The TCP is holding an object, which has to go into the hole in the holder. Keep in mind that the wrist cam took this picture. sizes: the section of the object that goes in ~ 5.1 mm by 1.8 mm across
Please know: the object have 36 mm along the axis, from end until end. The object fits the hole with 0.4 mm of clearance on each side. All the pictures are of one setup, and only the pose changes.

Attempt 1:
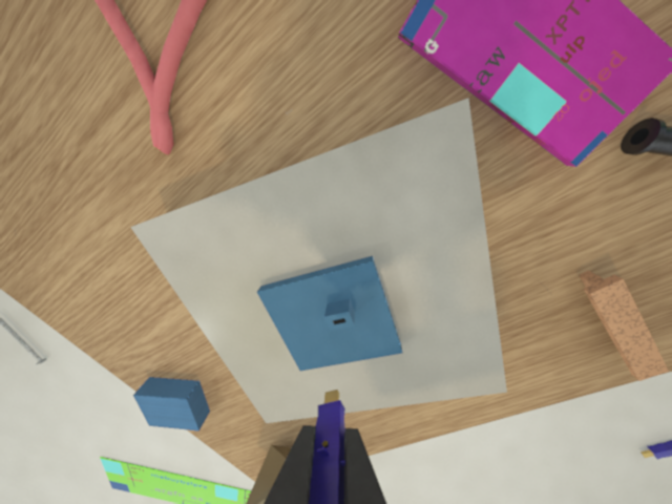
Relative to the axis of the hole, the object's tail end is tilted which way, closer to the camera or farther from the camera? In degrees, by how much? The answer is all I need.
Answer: closer, 1°

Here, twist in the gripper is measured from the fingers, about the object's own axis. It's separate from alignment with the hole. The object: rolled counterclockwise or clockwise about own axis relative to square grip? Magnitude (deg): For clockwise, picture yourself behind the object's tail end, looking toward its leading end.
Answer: counterclockwise, 24°

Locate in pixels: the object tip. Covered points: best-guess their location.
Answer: [332, 392]

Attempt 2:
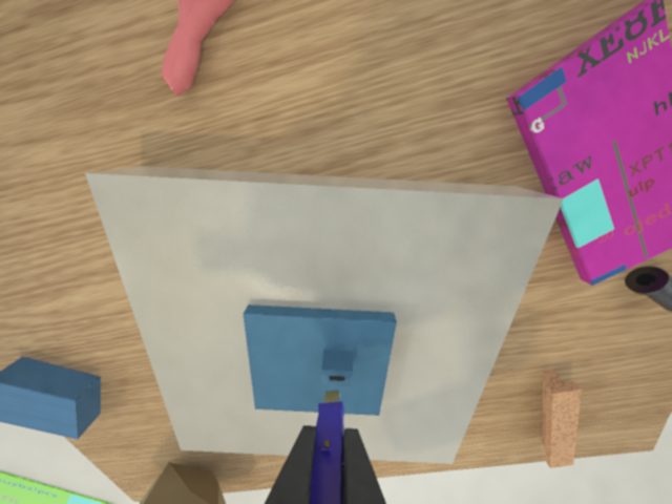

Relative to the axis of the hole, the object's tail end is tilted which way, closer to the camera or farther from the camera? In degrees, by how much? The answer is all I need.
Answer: 0°

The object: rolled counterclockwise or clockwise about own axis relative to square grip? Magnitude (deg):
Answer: counterclockwise, 13°

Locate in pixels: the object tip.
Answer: [332, 392]

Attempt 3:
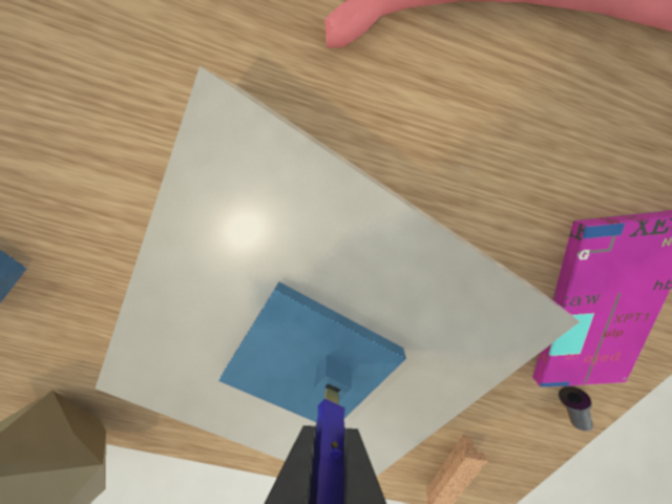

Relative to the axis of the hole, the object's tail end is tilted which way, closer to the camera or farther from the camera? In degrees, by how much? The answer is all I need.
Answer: 0°

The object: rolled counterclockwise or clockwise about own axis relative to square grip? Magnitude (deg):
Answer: clockwise, 29°

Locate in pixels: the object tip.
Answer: [332, 392]

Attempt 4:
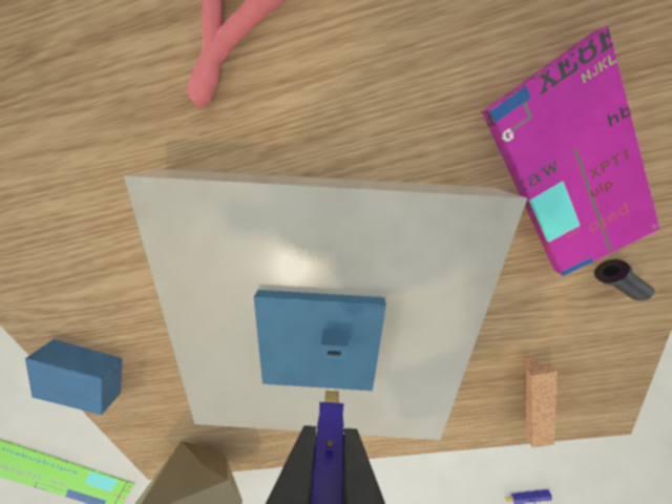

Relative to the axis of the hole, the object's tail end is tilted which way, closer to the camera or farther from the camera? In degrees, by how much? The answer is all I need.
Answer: 0°

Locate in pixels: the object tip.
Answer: [332, 392]

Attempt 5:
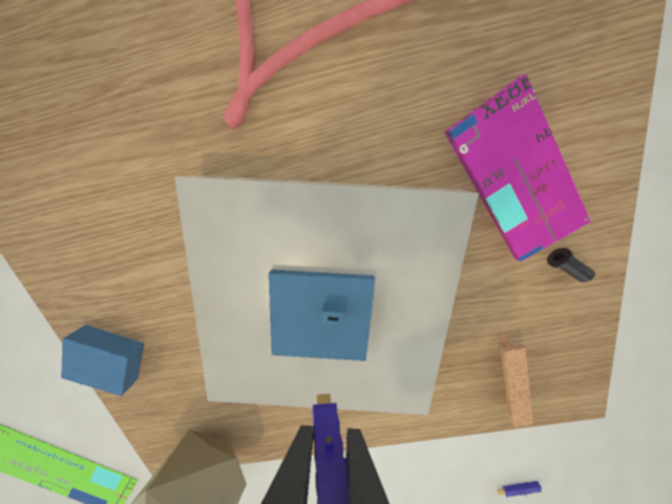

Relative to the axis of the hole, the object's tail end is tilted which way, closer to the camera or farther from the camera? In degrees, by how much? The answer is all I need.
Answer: closer, 3°

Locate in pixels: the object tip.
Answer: [323, 395]

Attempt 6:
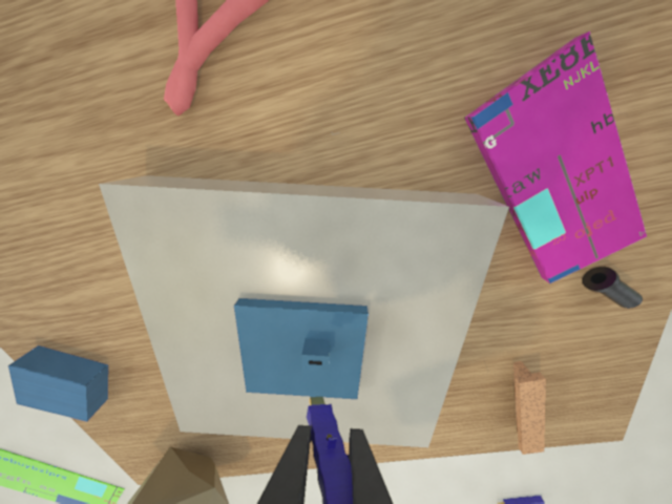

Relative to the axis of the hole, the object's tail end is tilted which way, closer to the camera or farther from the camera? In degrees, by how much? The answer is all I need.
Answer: closer, 14°

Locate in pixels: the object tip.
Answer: [316, 398]

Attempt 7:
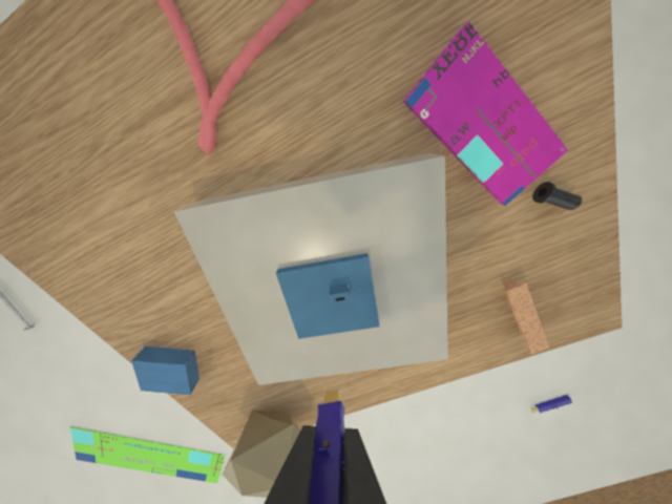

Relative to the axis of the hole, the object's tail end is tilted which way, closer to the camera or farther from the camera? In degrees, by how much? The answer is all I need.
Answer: closer, 1°

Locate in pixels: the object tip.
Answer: [332, 392]

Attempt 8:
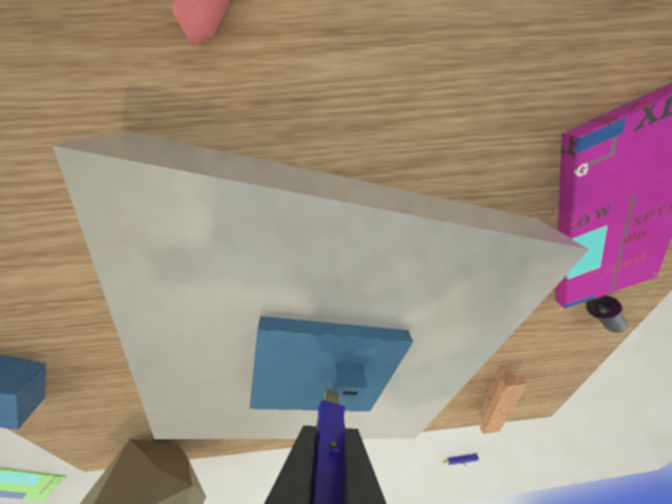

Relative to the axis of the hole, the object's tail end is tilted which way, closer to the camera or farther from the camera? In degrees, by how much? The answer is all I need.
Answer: closer, 10°

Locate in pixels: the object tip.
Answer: [332, 392]
